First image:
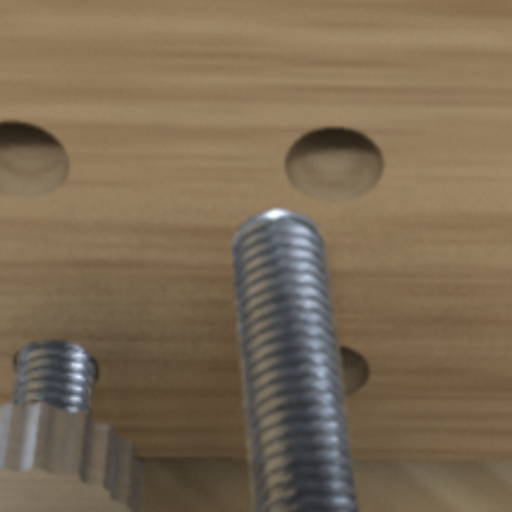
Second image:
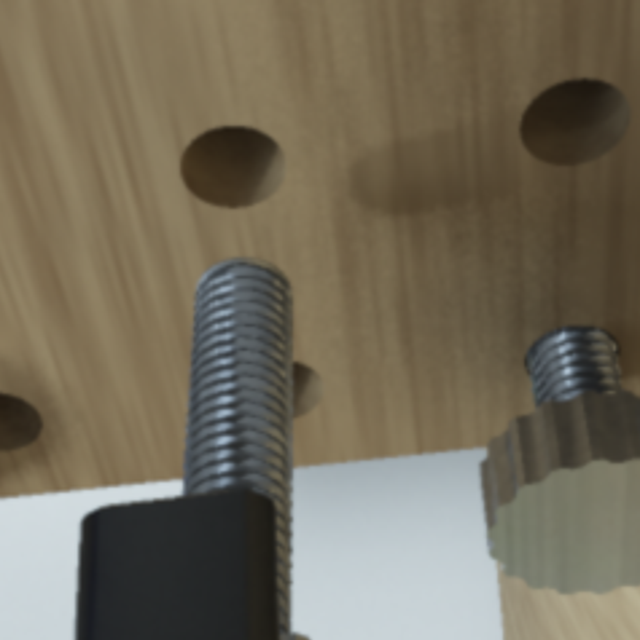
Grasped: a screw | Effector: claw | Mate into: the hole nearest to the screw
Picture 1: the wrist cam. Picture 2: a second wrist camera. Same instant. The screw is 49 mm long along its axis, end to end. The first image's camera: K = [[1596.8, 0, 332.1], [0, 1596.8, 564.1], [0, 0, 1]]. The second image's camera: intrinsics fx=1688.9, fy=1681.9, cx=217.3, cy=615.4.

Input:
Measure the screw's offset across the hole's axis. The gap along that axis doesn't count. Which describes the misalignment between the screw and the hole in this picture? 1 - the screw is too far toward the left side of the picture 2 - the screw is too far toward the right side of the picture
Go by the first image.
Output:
1
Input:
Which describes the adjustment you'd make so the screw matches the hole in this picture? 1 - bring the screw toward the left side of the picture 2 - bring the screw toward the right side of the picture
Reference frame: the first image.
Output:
2
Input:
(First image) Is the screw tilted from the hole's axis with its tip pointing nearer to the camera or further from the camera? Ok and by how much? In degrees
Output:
further, 1°
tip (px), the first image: (278, 242)
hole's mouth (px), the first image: (334, 165)
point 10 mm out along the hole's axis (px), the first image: (334, 248)
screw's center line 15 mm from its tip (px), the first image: (292, 377)
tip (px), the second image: (244, 293)
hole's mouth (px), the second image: (233, 167)
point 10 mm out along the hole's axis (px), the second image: (234, 255)
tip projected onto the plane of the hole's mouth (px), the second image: (242, 211)
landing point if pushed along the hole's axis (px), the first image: (279, 165)
